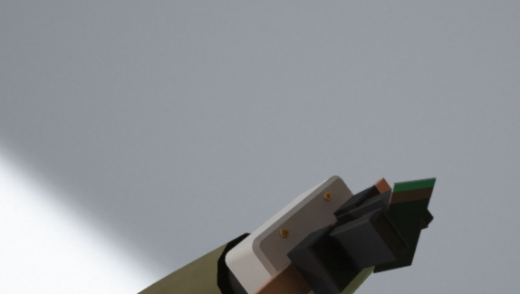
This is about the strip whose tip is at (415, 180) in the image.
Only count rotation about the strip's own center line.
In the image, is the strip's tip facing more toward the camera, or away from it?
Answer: toward
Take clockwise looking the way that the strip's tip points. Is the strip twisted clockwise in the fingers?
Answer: no
